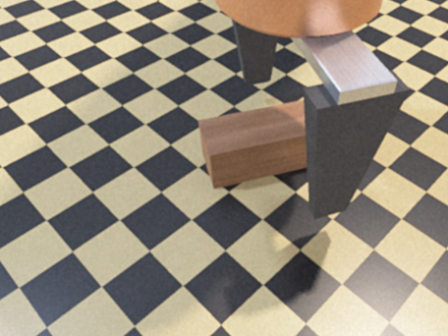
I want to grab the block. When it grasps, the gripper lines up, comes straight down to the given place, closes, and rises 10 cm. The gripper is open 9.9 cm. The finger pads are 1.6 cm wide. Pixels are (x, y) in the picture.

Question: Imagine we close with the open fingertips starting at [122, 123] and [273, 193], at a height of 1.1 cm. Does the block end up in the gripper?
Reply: No.
